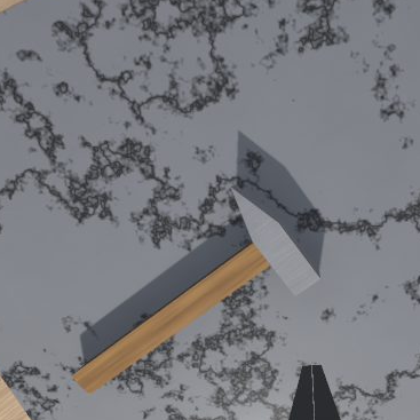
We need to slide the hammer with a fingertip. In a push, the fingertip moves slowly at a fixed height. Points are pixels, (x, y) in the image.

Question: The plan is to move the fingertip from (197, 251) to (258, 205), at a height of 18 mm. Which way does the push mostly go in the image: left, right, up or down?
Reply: right

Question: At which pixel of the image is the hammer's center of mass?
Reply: (265, 254)

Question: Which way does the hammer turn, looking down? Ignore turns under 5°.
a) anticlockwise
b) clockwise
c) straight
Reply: b
